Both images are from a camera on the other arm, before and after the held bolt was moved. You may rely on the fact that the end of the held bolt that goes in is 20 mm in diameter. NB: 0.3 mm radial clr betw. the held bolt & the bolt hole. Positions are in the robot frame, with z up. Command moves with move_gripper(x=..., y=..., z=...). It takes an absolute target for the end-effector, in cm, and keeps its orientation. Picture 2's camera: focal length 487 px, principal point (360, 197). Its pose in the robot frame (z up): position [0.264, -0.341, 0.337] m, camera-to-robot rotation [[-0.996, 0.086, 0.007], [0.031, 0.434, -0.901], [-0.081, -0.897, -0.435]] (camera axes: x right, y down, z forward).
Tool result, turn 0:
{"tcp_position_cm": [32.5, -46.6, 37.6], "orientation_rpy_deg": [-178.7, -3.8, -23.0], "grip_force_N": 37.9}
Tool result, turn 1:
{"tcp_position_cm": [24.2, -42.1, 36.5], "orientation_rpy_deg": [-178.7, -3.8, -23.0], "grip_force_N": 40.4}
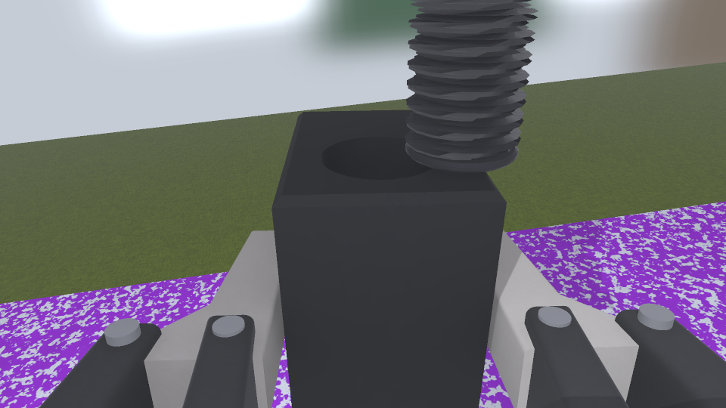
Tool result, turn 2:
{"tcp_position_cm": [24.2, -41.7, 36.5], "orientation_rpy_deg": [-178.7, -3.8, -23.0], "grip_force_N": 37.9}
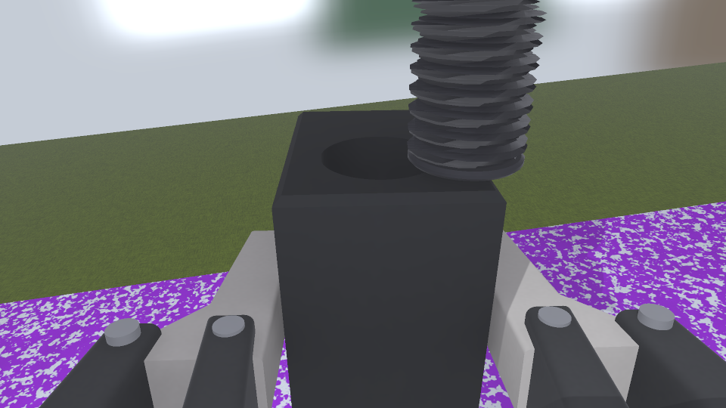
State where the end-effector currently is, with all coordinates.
[24.2, -41.7, 36.5]

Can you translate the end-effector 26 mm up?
move_gripper(x=24.2, y=-41.7, z=39.1)

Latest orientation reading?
[-178.7, -3.8, -23.0]
